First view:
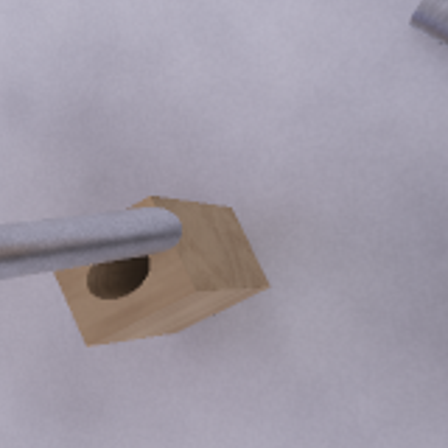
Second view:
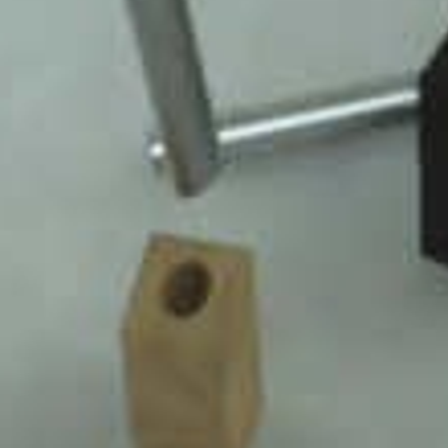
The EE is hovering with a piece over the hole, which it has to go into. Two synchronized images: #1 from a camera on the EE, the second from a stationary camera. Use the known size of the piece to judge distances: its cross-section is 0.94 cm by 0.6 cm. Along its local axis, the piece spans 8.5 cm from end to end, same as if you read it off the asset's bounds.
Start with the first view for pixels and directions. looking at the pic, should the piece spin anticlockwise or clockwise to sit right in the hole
anticlockwise
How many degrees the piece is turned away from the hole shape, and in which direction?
25° clockwise
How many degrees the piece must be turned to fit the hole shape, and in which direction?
25° counterclockwise
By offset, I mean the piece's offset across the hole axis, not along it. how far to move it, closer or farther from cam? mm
farther, 9.7 mm
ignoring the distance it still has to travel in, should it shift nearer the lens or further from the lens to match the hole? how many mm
further from the lens, 9.7 mm
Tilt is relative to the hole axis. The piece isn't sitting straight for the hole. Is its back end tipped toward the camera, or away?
Away
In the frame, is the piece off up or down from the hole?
up
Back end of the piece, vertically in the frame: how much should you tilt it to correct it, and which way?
6°, up
